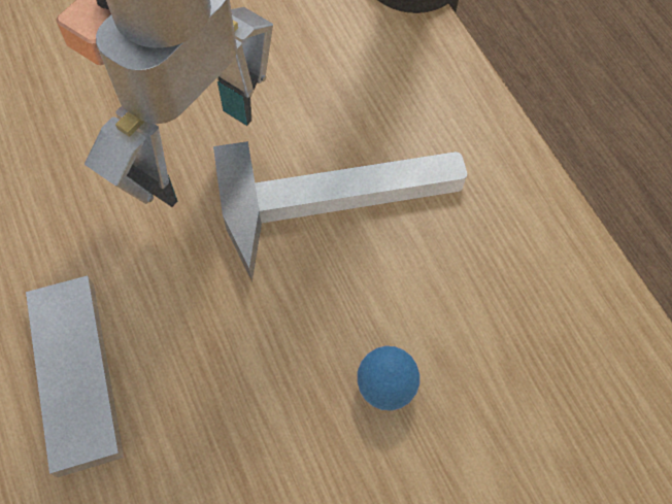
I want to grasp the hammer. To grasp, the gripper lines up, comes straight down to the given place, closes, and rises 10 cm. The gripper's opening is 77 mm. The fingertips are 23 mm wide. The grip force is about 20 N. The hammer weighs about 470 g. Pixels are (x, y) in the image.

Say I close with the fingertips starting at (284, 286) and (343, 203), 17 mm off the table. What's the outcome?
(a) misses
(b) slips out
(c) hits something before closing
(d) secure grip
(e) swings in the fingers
c
